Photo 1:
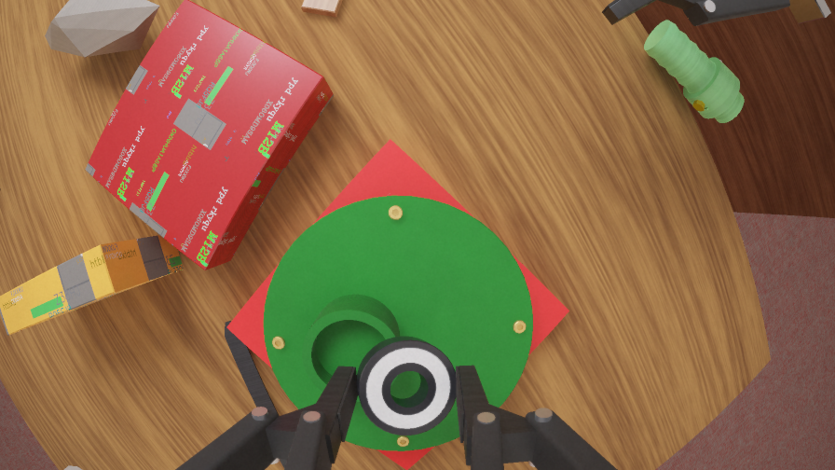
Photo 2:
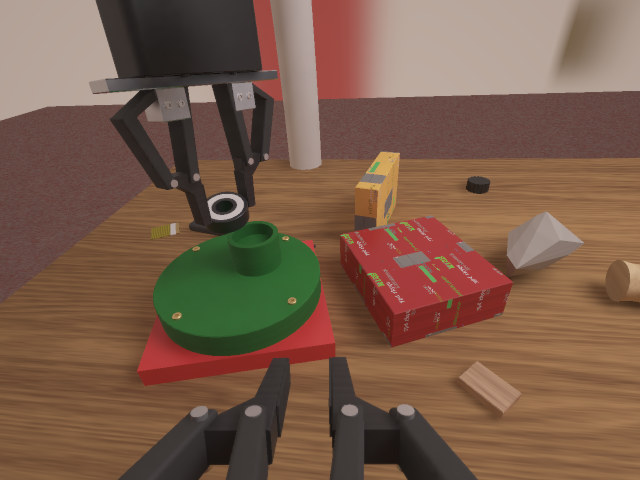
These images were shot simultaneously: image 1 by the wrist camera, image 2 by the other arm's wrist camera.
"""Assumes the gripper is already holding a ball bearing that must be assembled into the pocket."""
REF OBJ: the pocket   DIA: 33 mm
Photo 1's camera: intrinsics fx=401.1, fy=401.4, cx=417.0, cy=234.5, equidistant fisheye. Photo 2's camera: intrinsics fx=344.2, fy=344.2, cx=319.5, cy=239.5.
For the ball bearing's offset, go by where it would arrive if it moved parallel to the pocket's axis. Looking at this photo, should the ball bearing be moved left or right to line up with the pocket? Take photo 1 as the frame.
It should be moved left.
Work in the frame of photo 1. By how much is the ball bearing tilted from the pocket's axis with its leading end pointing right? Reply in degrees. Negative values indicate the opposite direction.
-7.5
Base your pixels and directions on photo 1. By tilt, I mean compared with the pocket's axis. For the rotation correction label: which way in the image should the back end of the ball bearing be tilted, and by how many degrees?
Left, 7.5°
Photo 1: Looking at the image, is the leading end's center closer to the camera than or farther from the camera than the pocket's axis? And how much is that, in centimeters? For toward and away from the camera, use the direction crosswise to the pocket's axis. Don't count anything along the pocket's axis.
0.4 cm closer
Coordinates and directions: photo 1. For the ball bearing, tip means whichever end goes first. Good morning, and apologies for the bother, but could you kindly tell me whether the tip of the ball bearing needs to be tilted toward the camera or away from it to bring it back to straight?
Toward
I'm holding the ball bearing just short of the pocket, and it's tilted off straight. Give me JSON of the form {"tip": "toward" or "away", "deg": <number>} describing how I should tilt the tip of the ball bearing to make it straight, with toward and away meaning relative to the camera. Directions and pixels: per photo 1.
{"tip": "toward", "deg": 12.7}
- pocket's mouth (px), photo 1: x=350, y=358
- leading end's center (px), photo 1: x=403, y=381
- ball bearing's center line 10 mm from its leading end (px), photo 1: x=408, y=388
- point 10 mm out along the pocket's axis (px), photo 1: x=348, y=367
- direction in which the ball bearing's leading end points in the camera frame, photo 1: [-0.22, 0.13, 0.97]
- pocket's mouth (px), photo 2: x=252, y=233
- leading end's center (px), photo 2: x=227, y=217
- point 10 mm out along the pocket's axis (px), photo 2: x=250, y=223
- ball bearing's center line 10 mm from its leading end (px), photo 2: x=224, y=207
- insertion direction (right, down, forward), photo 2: [0.05, 0.83, 0.55]
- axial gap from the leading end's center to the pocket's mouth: 2.5 cm
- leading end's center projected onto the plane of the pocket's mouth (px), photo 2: x=233, y=245
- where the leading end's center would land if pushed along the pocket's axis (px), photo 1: x=401, y=355
